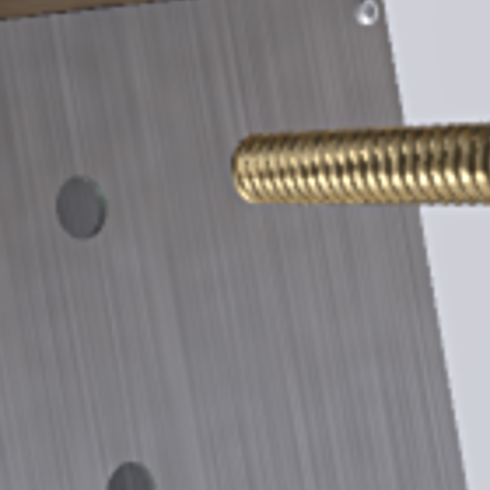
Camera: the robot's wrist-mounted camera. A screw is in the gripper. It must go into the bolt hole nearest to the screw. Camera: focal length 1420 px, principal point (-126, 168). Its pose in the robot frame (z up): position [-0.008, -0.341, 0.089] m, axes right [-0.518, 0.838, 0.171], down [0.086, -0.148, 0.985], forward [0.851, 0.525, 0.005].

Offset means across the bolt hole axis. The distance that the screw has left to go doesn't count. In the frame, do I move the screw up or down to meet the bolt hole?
down

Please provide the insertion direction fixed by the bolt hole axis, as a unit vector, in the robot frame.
[1.00, 0.00, 0.00]

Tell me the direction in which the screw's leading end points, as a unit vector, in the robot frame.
[1.00, 0.05, -0.06]

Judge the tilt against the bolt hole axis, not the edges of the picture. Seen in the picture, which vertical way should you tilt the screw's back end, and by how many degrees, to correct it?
Up, 4°

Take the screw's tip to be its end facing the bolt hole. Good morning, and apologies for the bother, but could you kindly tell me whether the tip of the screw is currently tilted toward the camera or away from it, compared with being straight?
Away

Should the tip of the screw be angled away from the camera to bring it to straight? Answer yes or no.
no
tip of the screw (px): (255, 168)
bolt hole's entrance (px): (81, 207)
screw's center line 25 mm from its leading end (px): (442, 164)
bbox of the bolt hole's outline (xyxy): [56, 175, 106, 240]
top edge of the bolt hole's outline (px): (78, 175)
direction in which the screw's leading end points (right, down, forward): [-0.48, 0.01, 0.88]
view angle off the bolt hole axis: 40 degrees
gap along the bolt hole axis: 31 mm
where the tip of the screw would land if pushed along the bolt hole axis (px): (78, 188)
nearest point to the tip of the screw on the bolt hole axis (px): (259, 190)
